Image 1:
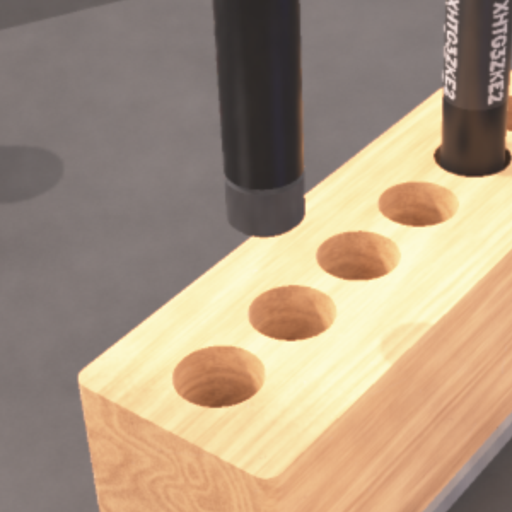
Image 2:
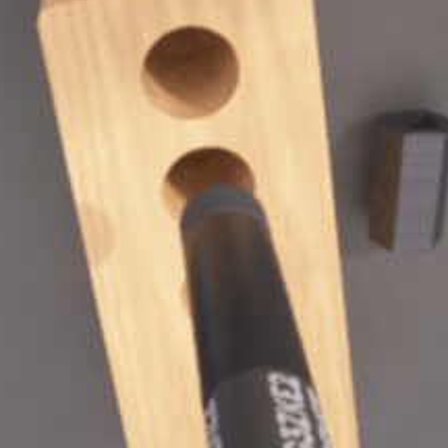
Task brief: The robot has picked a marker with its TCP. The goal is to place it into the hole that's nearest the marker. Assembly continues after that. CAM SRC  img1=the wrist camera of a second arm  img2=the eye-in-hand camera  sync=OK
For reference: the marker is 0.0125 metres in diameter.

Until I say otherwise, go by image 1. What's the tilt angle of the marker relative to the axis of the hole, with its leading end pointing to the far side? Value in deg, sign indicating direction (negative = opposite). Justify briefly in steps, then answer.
Leading end at (266, 218)
30 mm back along its center line: (258, 48)
If it were straight, that would be at (257, 49)
The difference has a component of 0.7 px to the far side
At about 3.24 px/mm, that's 0.7 / 3.24 = 0.2 mm
Its back end leans asin(0.2 / 30) = 0° that way
Answer: 0
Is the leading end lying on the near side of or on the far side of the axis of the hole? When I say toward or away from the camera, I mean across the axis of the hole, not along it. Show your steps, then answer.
Image 1: leading end at (266, 218), hole at (292, 312)
Image 2: leading end at (222, 221), hole at (208, 189)
Let g be the gap along the axis, d the offset away from image 1's camera, and s the offset to the right in image 1
s ≈ -3.5 mm
In image 1 it looks 14.9 mm out along the axis: 0.78 g + 0.62 d + 0.01 s = 14.9
In image 2 it looks 1.0 mm across the axis (right is positive): 0.6 d - 0.8 s = 1.0
Solving: g = 21.5 mm, d = -3.0 mm
Answer: Near side
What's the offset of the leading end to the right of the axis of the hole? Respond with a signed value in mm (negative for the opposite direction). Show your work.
Leading end at (266, 218), hole at (292, 312)
Gap along the axis ≈ 21.5 mm
Pushed straight in, it lands at (271, 324)
Its miss has a component of 21.0 px left
Scale that way ≈ 5.96 px/mm
Offset = 21.0 / 5.96 = 3.5 mm
Answer: -3.5
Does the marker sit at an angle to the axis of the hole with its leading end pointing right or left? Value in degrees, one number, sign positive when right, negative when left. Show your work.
Leading end at (266, 218)
30 mm back along its center line: (258, 48)
If it were straight, that would be at (257, 49)
The difference has a component of 1.3 px right
At about 6.87 px/mm, that's 1.3 / 6.87 = 0.2 mm
Its back end leans asin(0.2 / 30) = 0° that way
Answer: 0
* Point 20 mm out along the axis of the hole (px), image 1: (288, 214)
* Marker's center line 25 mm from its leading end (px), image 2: (240, 310)
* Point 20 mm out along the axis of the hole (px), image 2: (219, 246)
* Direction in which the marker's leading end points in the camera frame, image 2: [0.04, -0.48, 0.88]
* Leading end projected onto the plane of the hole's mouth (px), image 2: (210, 163)
